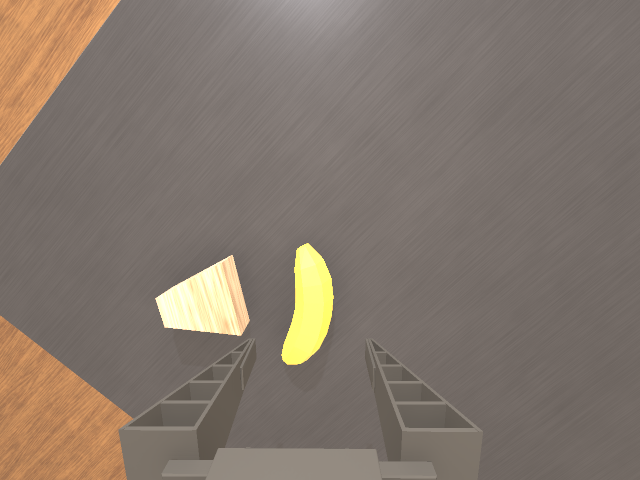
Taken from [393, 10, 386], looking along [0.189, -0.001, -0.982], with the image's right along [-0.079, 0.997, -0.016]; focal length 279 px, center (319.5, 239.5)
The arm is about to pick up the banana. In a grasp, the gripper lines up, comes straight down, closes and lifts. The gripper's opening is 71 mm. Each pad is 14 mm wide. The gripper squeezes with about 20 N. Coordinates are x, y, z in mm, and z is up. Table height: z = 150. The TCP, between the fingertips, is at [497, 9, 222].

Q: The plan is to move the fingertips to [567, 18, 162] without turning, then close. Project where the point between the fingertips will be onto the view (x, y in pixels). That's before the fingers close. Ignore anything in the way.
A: [317, 380]

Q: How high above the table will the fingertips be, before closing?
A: 12 mm

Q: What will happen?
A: The fingers miss it, and close on air.
